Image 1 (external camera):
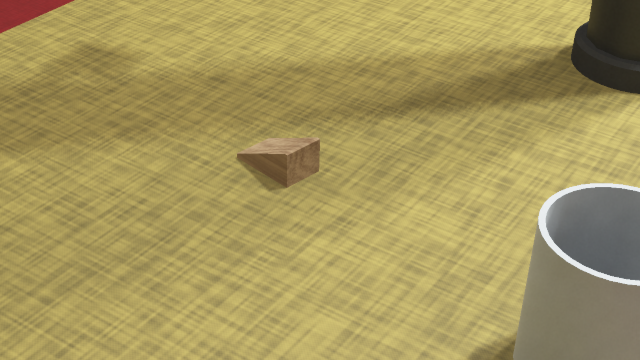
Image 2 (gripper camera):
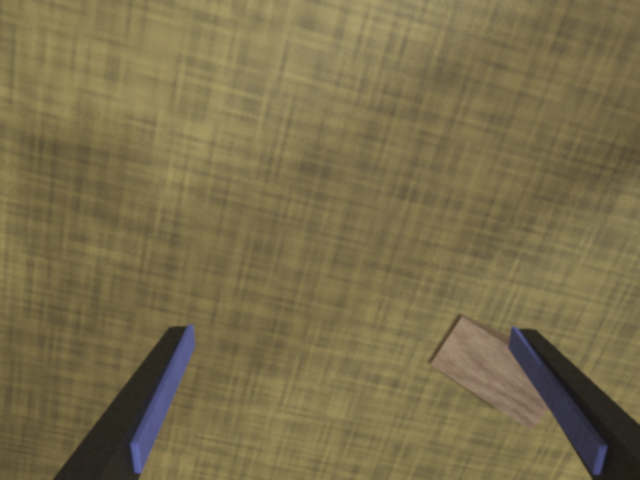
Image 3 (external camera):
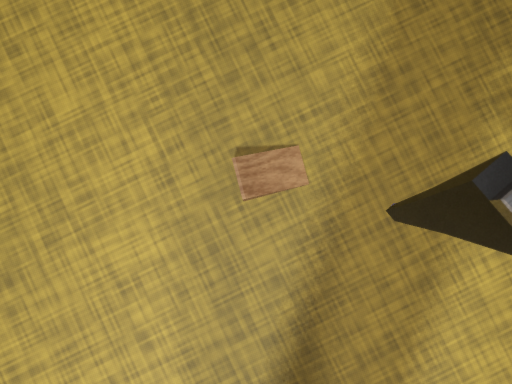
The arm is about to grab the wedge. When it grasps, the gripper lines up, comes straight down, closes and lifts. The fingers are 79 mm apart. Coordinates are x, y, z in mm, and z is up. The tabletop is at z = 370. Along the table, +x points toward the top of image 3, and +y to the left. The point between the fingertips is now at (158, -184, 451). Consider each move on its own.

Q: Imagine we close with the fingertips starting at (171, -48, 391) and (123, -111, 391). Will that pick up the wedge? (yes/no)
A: no

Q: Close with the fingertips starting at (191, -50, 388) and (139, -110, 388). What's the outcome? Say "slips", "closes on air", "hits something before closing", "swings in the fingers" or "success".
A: slips

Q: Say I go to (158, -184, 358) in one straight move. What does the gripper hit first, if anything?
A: The table
